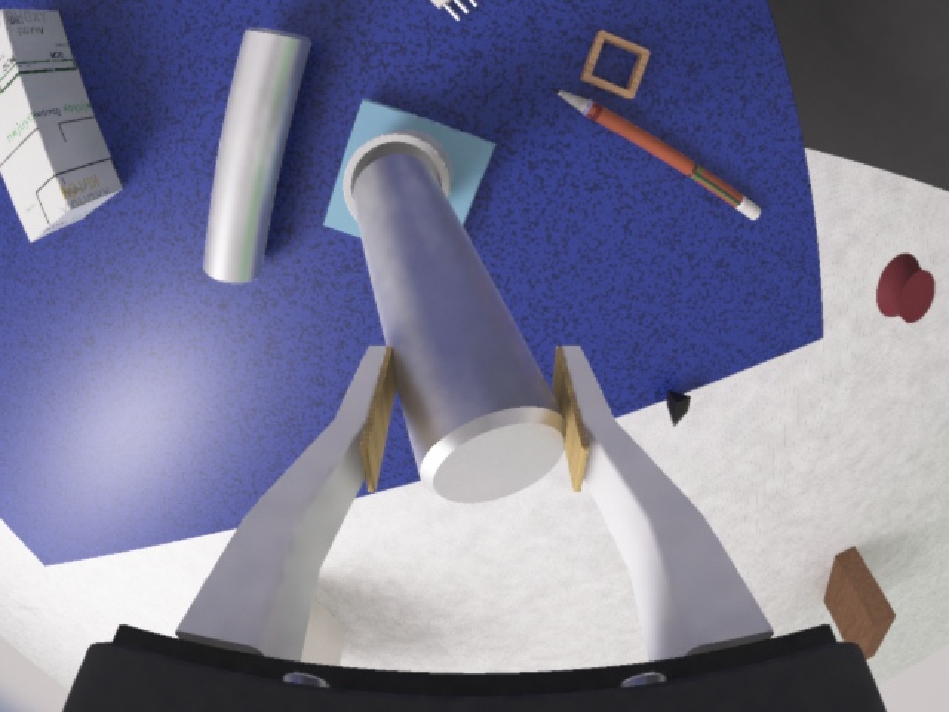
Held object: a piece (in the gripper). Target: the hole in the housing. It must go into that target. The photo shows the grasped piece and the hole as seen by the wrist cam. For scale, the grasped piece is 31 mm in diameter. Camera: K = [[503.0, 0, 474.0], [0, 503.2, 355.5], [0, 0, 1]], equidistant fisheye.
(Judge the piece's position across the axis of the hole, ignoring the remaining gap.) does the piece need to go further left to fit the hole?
yes
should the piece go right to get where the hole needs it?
no
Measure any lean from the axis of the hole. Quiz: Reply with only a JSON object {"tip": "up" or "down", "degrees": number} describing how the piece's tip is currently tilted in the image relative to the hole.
{"tip": "up", "degrees": 17}
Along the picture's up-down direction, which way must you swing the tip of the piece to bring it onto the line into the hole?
Downward
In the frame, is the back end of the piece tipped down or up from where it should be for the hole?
down
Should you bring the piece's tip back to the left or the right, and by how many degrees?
The right, 17°
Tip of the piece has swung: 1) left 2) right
1
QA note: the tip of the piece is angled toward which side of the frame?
Left
